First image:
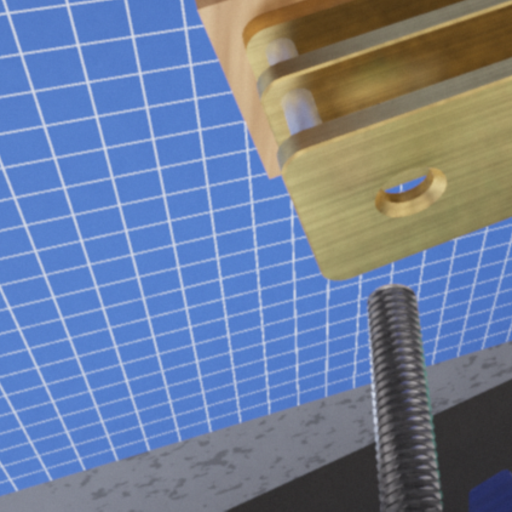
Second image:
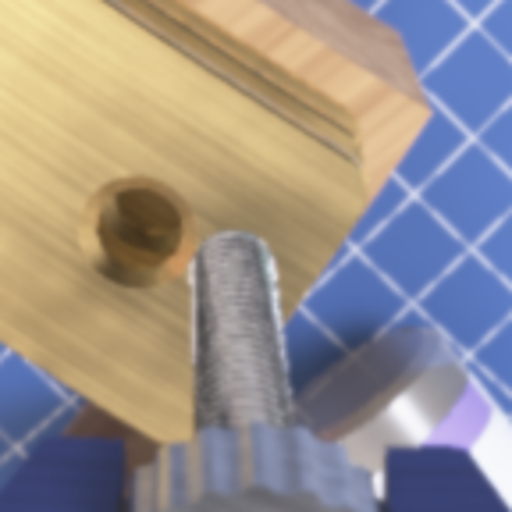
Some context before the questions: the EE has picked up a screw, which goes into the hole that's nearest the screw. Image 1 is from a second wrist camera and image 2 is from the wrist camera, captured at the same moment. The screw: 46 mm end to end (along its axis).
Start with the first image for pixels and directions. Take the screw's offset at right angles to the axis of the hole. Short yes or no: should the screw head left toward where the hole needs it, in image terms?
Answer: No

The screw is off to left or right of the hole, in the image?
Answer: Left

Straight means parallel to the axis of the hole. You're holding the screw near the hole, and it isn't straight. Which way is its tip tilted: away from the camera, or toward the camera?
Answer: away

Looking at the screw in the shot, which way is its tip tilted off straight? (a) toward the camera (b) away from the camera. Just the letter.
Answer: b

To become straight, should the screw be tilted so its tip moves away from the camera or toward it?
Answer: It should be tilted so its tip moves toward the camera.

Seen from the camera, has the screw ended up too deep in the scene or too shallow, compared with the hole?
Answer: Too deep

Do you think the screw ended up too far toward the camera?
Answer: No

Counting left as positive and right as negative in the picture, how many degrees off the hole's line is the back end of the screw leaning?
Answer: 11°

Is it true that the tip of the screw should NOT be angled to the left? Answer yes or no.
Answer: no

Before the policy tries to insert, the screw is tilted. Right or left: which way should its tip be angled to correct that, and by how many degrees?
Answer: Left, 11 degrees
